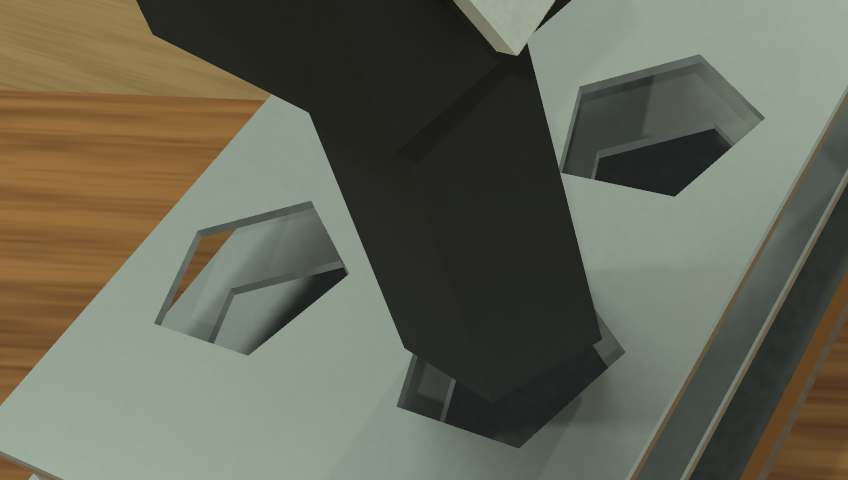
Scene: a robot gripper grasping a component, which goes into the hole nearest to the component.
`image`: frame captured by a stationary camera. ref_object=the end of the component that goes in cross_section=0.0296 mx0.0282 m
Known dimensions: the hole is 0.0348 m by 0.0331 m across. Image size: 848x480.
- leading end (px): (504, 318)
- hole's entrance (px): (505, 350)
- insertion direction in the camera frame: [0.28, 0.68, 0.68]
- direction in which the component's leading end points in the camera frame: [0.25, 0.69, 0.68]
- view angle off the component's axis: 43°
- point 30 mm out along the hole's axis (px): (451, 211)
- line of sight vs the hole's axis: 42°
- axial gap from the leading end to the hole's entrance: 4.7 mm
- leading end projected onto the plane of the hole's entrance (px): (512, 339)
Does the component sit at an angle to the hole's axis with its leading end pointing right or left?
left
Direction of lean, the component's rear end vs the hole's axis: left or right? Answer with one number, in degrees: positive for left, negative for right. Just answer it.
-2
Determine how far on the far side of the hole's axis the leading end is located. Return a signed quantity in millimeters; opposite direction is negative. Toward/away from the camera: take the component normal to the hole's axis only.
1.7
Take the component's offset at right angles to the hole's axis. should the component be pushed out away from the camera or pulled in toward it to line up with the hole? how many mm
pulled in toward the camera, 1.7 mm
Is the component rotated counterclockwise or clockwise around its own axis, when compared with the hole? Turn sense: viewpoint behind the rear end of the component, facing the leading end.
clockwise
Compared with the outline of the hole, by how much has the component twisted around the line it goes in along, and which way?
Clockwise, 13°.
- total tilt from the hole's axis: 2°
